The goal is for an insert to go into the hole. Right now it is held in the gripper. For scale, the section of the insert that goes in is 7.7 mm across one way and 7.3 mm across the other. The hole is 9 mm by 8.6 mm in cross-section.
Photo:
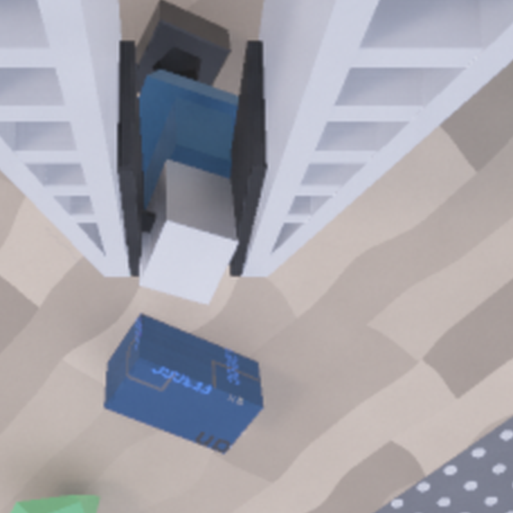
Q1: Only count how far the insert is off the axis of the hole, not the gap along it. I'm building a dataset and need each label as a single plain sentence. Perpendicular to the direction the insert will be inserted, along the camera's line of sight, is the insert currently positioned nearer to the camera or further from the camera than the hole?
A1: It is positioned nearer to the camera.
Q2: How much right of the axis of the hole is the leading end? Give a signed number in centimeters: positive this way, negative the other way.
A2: 0.1
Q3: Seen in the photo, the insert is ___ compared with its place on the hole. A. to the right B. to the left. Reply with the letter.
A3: A
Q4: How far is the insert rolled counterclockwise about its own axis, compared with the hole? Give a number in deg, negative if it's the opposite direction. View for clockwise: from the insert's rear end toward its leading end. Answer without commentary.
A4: 5.8
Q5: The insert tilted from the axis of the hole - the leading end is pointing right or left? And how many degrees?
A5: 0.2° right
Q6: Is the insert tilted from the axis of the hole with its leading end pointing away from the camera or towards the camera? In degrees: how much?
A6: 0.4° away
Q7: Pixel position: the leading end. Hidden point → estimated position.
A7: (183, 95)
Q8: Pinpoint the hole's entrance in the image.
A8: (178, 70)
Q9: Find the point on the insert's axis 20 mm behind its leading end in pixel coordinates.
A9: (184, 153)
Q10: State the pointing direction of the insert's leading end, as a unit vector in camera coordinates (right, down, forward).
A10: [0.00, -0.58, 0.81]
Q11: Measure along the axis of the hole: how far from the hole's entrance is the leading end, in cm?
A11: 1.2 cm
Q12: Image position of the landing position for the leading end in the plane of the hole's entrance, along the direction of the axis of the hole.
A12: (182, 63)
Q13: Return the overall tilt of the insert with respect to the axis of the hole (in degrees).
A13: 0.4
